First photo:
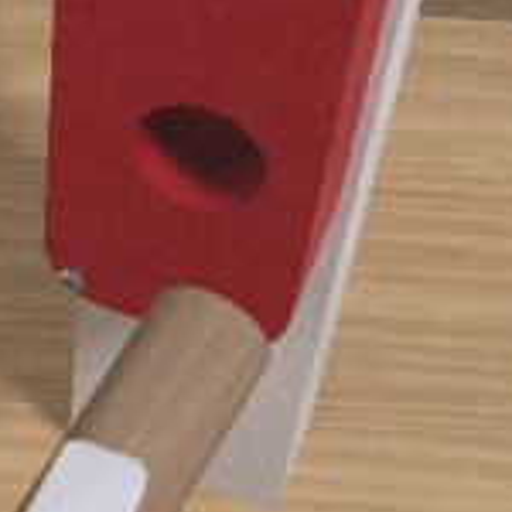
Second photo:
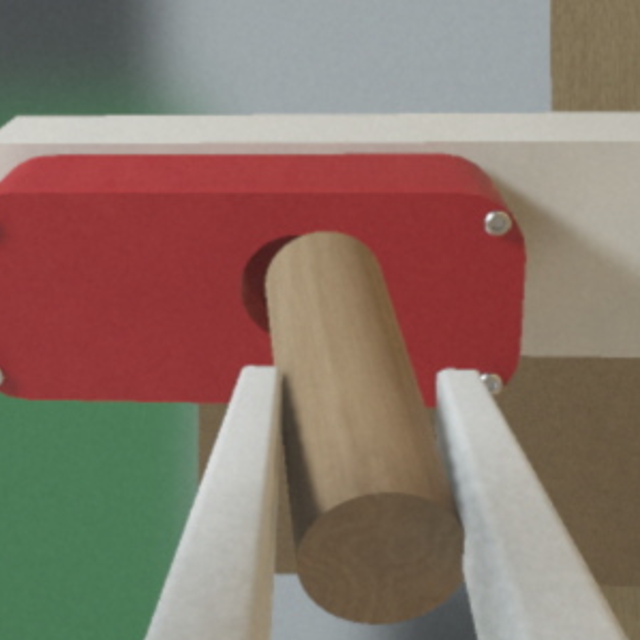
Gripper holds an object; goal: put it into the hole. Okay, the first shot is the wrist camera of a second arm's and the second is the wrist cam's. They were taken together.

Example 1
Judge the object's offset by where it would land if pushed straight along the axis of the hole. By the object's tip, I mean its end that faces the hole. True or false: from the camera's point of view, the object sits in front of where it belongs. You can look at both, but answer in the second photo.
True
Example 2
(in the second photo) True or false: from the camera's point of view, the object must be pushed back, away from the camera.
True
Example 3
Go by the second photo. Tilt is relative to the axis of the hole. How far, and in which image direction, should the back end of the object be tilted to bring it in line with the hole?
6° to the left
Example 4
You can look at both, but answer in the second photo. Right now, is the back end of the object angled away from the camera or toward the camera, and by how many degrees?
Away from the camera, 8 degrees
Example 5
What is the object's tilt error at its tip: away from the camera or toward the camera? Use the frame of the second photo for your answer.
The tip is off by 8° toward the camera.
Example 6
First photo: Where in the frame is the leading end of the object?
x=211, y=331
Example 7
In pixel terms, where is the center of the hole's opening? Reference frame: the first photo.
x=198, y=160
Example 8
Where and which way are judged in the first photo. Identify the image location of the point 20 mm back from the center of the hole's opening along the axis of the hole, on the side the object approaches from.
x=153, y=253
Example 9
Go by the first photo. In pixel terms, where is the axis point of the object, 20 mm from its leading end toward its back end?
x=144, y=439
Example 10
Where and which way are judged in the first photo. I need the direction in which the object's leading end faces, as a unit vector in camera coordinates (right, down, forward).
[0.50, -0.73, 0.47]
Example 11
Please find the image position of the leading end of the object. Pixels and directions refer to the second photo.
x=323, y=283
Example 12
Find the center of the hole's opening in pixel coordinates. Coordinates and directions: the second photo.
x=297, y=289
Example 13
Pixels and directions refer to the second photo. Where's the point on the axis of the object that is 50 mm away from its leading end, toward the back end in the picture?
x=369, y=499
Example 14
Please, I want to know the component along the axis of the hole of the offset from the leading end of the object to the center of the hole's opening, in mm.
26 mm
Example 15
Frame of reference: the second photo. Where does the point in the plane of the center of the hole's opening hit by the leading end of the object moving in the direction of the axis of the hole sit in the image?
x=322, y=231
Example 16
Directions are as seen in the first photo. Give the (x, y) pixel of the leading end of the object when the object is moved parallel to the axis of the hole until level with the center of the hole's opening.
x=267, y=204
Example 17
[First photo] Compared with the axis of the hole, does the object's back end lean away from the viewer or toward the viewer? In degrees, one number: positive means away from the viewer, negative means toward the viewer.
7
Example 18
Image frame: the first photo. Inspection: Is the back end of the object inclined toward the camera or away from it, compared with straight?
The back end is inclined 7° away from the camera.
